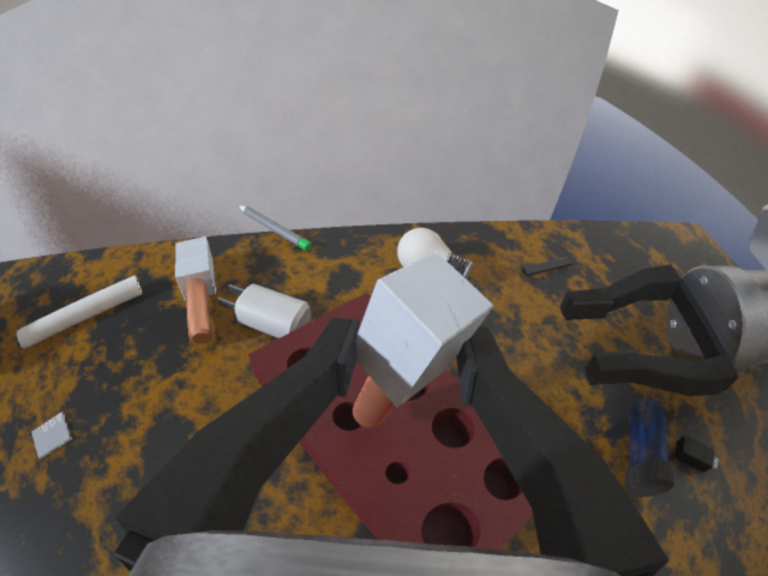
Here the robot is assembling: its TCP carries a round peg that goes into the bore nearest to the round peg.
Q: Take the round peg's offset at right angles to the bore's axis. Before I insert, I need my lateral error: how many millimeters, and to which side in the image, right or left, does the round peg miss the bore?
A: 8.8 mm, right
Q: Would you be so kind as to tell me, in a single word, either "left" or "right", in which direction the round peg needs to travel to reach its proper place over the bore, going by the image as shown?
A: left
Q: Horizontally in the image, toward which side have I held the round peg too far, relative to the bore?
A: The right.
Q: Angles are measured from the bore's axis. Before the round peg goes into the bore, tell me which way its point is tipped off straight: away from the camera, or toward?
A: Away
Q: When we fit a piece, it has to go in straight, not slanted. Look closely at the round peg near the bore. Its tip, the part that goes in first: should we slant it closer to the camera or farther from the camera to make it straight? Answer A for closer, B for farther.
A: A
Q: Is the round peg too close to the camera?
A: Yes.
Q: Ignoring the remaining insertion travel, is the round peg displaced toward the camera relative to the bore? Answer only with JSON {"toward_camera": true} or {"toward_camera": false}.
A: {"toward_camera": true}
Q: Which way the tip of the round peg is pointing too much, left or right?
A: It points too much to the left.
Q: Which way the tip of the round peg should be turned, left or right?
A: It should be turned to the right.
